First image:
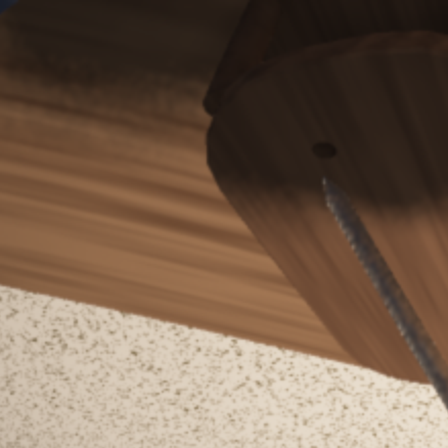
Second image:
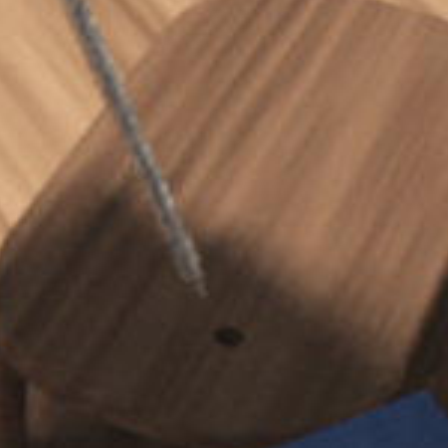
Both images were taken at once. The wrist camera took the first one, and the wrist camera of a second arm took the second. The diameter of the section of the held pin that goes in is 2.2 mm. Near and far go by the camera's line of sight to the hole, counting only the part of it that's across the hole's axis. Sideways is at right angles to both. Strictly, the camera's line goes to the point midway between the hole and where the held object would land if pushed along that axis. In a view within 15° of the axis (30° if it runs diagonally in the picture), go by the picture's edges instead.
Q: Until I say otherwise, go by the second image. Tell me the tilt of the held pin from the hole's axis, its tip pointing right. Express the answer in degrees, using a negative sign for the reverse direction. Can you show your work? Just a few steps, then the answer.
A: Tip at (202, 296)
20 mm back along its center line: (121, 111)
If it were straight, that would be at (216, 131)
The difference has a component of 99.8 px left
At about 11.05 px/mm, that's 99.8 / 11.05 = 9.0 mm
Its back end leans asin(9.0 / 20) = 27° that way, so its tip points right
Answer: 27
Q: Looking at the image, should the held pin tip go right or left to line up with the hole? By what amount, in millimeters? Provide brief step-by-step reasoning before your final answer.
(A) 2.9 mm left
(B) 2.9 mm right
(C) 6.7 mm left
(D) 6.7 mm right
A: Tip at (202, 296), hole at (228, 336)
Gap along the axis ≈ 6.6 mm
Pushed straight in, it lands at (198, 344)
Its miss has a component of 29.7 px left
Scale that way ≈ 10.18 px/mm
Offset = 29.7 / 10.18 = 2.9 mm
Answer: B
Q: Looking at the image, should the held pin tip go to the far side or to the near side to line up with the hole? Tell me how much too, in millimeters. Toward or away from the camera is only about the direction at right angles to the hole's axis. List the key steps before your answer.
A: The second image: tip at (202, 296), hole at (228, 336)
The first image: tip at (324, 176), hole at (324, 150)
Let g be the gap along the axis, d the offset away from the second image's camera, and s the offset to the right in the second image
s ≈ -2.9 mm
In the second image it looks 3.6 mm out along the axis: 0.72 g + 0.7 d + 0.01 s = 3.6
In the first image it looks 0.7 mm across the axis (right is positive): 0.76 d - 0.65 s = 0.7
Solving: g = 6.6 mm, d = -1.6 mm
Answer: 1.6 mm to the far side
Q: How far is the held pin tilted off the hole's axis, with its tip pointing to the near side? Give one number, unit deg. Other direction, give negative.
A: 19
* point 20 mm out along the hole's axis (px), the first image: (289, 294)
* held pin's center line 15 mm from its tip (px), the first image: (380, 275)
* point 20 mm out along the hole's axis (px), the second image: (244, 181)
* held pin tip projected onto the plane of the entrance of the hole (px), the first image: (335, 133)
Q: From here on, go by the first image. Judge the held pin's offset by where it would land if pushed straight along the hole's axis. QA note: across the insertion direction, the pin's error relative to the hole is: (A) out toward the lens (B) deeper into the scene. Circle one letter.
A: A
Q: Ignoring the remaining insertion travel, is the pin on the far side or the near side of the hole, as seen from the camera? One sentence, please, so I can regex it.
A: It is on the near side.
